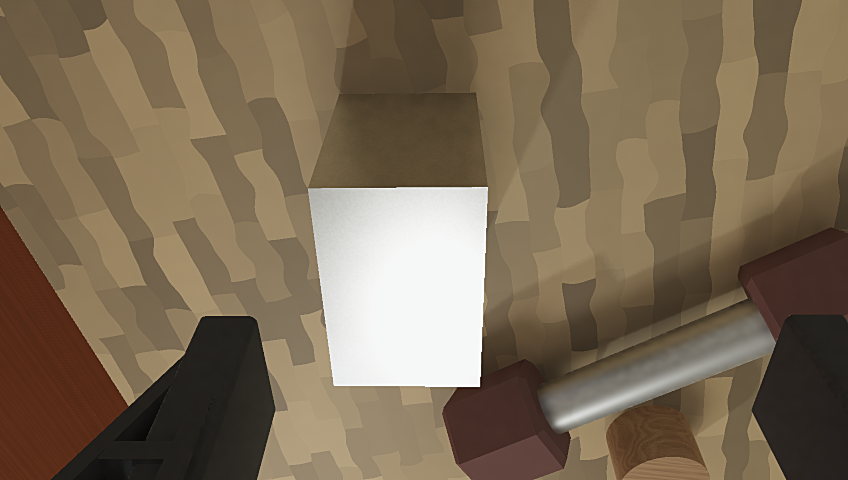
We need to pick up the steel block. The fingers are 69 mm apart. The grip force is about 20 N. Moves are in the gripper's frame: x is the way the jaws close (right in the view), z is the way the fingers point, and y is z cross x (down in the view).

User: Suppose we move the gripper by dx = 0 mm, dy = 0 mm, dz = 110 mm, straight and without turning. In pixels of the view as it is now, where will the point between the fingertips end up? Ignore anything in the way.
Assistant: [476, 80]

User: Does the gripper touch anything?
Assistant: No

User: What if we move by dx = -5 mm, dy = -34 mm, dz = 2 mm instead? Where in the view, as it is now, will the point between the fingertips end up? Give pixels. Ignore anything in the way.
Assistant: [484, 133]

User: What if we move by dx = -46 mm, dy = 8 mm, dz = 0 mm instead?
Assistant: [198, 406]

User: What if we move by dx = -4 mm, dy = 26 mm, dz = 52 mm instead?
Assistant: [469, 286]

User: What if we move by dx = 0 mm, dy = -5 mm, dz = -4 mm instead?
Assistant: [519, 360]

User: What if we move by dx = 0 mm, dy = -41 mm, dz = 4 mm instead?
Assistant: [531, 65]

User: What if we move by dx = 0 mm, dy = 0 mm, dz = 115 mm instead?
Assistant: [475, 74]
